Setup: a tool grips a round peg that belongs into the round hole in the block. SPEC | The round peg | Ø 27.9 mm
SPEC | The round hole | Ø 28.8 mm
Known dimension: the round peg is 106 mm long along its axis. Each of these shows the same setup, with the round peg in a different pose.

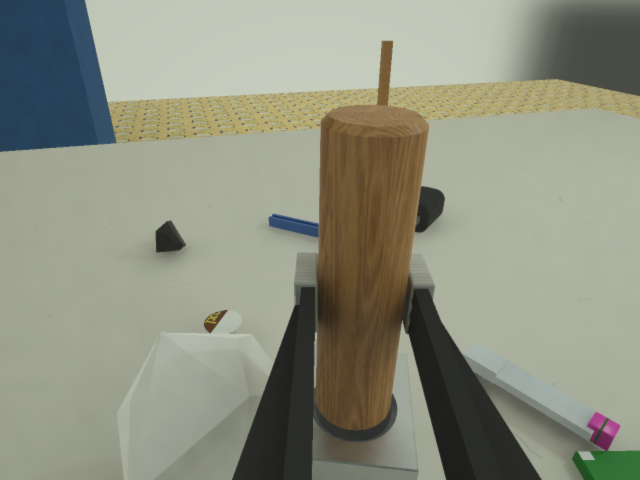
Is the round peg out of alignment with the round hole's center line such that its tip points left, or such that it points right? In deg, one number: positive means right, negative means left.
-0.3
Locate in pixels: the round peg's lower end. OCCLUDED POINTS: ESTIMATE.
(352, 401)
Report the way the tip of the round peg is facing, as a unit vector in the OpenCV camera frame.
[-0.01, 0.87, 0.49]

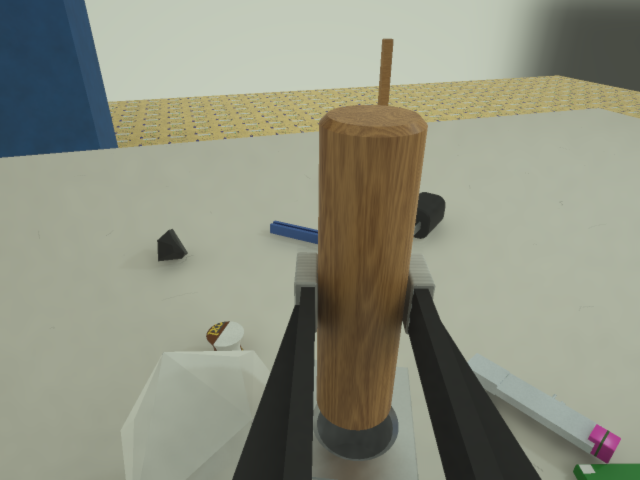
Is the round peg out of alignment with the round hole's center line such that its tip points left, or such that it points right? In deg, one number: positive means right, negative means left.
-0.3
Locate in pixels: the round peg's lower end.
(353, 401)
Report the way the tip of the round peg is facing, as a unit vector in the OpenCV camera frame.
[0.00, 0.87, 0.49]

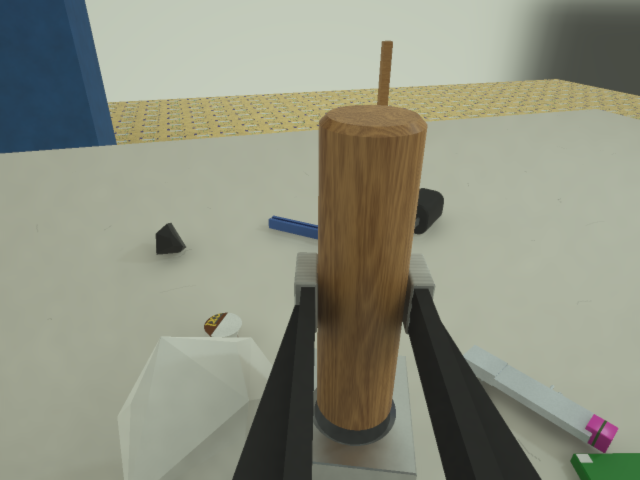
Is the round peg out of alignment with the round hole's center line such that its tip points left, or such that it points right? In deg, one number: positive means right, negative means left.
0.1
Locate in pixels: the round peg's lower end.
(353, 401)
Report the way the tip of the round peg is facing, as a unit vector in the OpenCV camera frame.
[0.00, 0.87, 0.49]

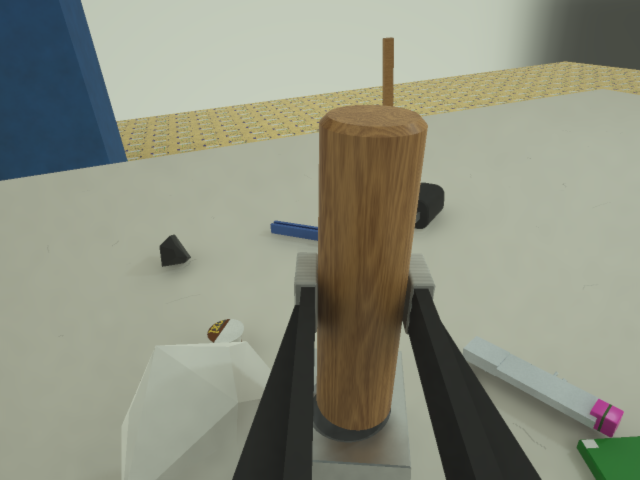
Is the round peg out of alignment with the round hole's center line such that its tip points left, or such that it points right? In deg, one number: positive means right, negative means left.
-4.5
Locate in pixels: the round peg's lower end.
(353, 401)
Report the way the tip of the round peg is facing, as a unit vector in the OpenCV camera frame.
[0.00, 0.87, 0.49]
